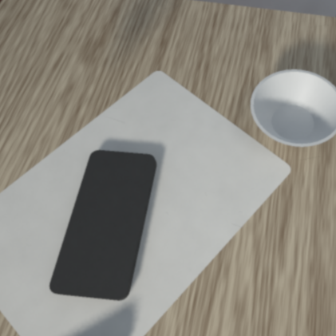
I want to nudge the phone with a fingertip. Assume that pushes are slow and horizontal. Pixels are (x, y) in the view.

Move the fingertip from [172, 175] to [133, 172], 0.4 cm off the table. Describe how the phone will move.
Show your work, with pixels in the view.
In the view, it goes mostly left.
The center of mass is at [108, 218].
The push's line passes above the center of mass.
Pushing left, above the center of mass, turns it counterclockwise.
Answer: It slides, and turns counterclockwise by about 20° (seen from above).
